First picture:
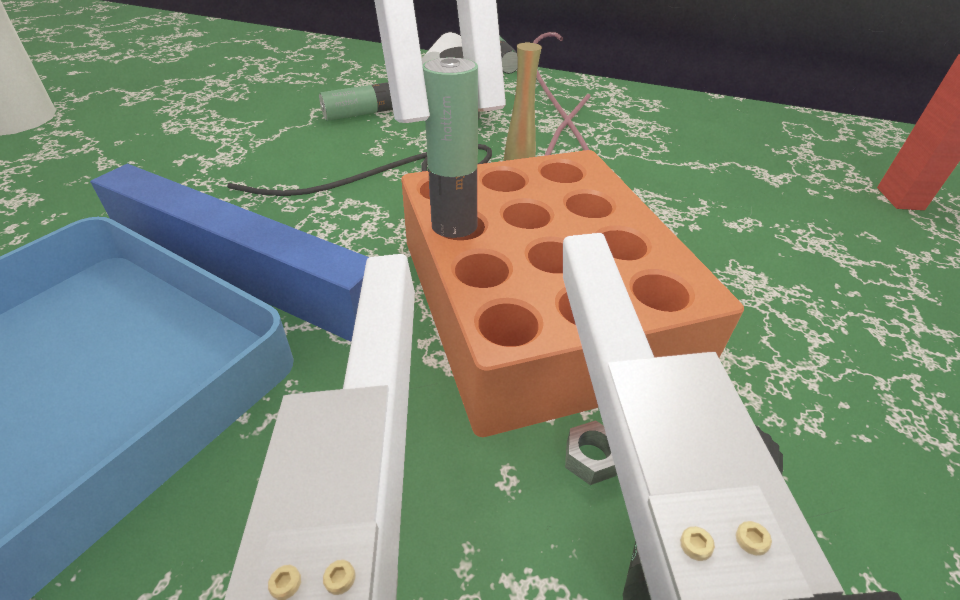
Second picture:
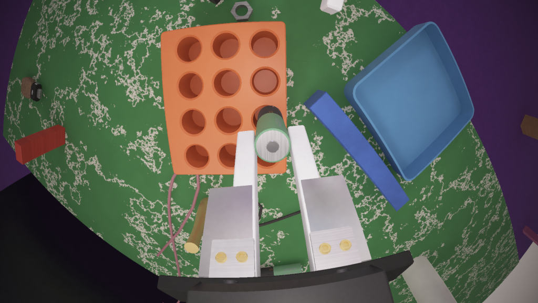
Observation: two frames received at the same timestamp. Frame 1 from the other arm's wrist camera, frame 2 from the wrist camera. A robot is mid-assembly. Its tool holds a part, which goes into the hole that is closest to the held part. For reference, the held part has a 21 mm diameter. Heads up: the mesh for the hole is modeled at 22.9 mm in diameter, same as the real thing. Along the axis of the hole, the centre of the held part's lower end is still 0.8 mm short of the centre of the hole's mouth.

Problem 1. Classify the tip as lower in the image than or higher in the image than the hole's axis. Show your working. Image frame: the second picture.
Tip at (269, 117), hole at (266, 119)
Gap along the axis ≈ 0.8 mm
Pushed straight in, it lands at (269, 117)
Its miss has a component of 2.7 px toward the top of the picture
Scale that way ≈ 1.13 px/mm
Offset = 2.7 / 1.13 = 2.4 mm
So: higher
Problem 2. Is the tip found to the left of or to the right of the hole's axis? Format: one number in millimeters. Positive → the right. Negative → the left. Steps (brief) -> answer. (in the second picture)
Tip at (269, 117), hole at (266, 119)
Gap along the axis ≈ 0.8 mm
Pushed straight in, it lands at (269, 117)
Its miss has a component of 3.9 px to the right
Scale that way ≈ 1.15 px/mm
Offset = 3.9 / 1.15 = 3.4 mm
So: +3.4
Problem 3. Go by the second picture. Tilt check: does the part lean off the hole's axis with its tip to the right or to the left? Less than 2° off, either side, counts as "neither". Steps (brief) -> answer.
Tip at (269, 117)
50 mm back along its center line: (271, 135)
If it were straight, that would be at (271, 130)
The difference has a component of 0.3 px to the right
At about 1.54 px/mm, that's 0.3 / 1.54 = 0.2 mm
Its back end leans asin(0.2 / 50) = 0° that way
So: neither
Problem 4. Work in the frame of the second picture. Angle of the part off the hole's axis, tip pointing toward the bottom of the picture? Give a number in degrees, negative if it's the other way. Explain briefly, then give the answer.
Tip at (269, 117)
50 mm back along its center line: (271, 135)
If it were straight, that would be at (271, 130)
The difference has a component of 4.8 px toward the bottom of the picture
At about 1.49 px/mm, that's 4.8 / 1.49 = 3.2 mm
Its back end leans asin(3.2 / 50) = 4° that way, so its tip points toward the top of the picture
So: -4
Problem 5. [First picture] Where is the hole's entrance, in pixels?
(460, 223)
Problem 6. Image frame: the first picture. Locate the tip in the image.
(454, 226)
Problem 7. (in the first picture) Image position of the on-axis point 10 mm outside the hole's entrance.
(460, 205)
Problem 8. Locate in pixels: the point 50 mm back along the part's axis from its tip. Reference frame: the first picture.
(451, 117)
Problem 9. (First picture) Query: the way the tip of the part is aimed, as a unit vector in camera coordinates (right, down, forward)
[-0.01, 0.77, 0.64]
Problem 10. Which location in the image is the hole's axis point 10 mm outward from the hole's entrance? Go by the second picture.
(266, 122)
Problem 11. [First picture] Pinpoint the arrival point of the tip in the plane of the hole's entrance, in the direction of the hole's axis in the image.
(454, 227)
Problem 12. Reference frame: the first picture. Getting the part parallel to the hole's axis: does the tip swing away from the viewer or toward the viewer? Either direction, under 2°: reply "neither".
away
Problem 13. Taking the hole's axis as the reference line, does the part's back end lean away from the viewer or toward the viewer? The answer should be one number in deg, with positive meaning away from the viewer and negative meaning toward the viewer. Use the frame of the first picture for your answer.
+4
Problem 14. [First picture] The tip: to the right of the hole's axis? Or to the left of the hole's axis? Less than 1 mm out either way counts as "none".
left
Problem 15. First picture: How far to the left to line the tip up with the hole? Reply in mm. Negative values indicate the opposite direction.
-2.7
